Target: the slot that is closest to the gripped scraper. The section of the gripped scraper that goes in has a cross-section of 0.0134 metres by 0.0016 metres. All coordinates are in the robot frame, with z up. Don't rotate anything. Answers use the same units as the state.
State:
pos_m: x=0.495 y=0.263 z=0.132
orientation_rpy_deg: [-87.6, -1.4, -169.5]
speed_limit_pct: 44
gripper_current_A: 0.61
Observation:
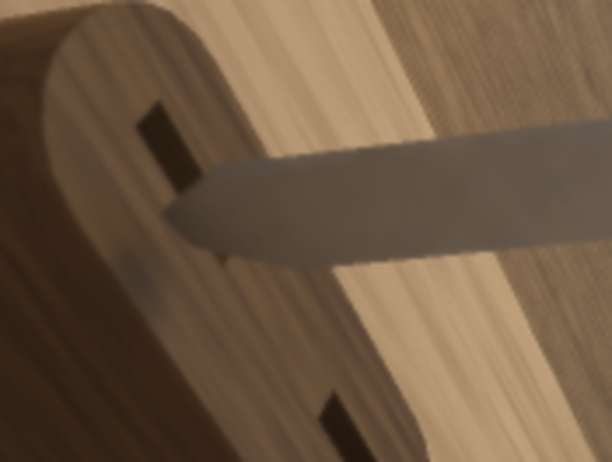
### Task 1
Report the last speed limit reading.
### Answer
44%

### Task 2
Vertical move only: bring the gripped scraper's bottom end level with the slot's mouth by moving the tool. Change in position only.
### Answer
x=0.000 y=0.000 z=-0.002

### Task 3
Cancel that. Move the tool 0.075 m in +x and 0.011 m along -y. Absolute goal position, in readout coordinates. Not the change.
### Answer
x=0.570 y=0.252 z=0.132
